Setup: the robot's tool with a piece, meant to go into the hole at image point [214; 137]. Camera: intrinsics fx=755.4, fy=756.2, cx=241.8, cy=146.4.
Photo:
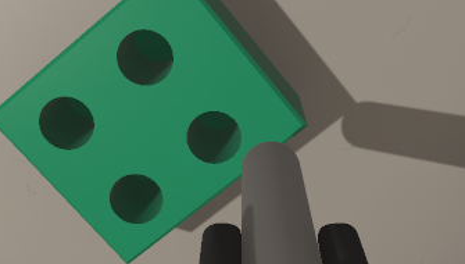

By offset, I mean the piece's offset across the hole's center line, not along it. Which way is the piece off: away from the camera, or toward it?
away

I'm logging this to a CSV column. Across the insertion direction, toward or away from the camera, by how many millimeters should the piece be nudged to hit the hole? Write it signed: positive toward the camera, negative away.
0.9

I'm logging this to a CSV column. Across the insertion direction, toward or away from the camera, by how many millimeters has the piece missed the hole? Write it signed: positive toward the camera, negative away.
-0.9

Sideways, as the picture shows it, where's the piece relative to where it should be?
Too far right

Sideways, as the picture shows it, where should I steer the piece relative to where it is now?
Further left

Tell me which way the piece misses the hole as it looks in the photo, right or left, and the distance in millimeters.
Right, 13.4 millimeters
